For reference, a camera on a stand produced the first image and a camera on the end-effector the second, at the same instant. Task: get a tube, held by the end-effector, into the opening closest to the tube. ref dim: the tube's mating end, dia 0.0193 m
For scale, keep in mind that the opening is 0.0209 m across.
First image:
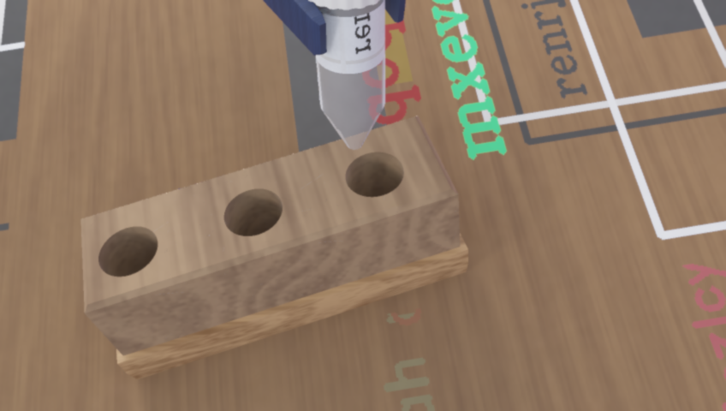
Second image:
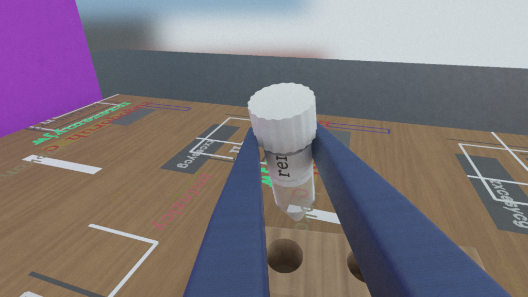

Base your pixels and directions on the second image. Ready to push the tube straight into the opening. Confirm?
Not yet. Swing the tube's back end 7° right, pivoting on its tip. Move the tube 6.2 mm left and 7.4 mm toward the camera. Then slide it straight in.
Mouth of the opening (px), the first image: x=374, y=174
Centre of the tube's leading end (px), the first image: x=354, y=144
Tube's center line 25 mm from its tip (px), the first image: x=351, y=81
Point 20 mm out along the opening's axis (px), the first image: x=367, y=134
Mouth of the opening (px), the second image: x=284, y=255
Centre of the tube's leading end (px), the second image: x=297, y=217
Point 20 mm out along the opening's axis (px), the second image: x=284, y=234
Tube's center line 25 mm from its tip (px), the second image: x=292, y=185
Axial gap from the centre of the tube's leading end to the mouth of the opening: 25.5 mm
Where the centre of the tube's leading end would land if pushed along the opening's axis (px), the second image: x=295, y=243
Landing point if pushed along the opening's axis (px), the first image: x=364, y=194

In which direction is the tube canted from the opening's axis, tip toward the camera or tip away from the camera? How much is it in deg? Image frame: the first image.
3° toward

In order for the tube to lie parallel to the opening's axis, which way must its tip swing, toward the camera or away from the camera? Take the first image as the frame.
Away
